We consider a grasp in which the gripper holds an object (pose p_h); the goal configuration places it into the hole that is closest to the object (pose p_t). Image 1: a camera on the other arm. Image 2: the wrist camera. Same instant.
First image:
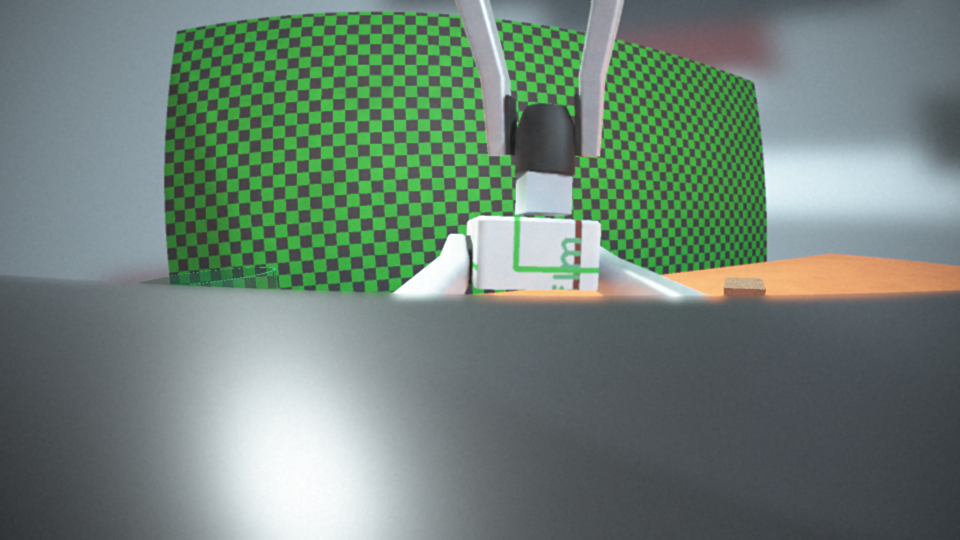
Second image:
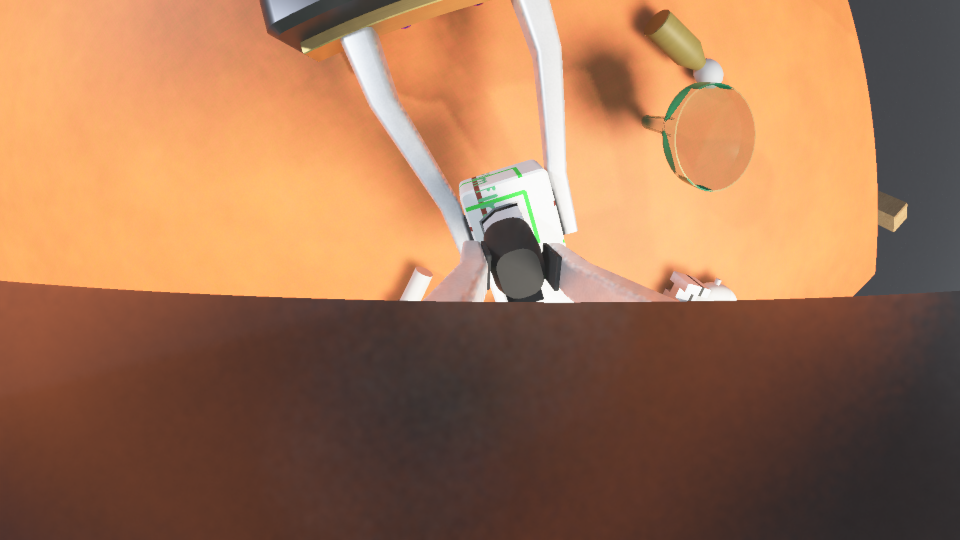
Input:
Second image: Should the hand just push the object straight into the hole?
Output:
Yes. It's lined up and straight, so push it straight in.
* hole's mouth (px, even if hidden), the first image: [542, 220]
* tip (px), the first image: [543, 214]
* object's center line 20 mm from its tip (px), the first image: [544, 149]
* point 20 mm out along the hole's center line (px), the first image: [544, 154]
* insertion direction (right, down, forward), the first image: [-0.03, 0.99, 0.10]
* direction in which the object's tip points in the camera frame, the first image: [-0.03, 1.00, 0.09]
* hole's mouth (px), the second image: [505, 232]
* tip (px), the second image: [506, 234]
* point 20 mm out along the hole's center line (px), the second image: [513, 254]
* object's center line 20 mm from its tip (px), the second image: [514, 257]
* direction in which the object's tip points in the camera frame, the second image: [-0.08, -0.45, 0.89]
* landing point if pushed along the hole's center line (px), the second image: [505, 232]
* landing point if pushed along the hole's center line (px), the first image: [542, 220]
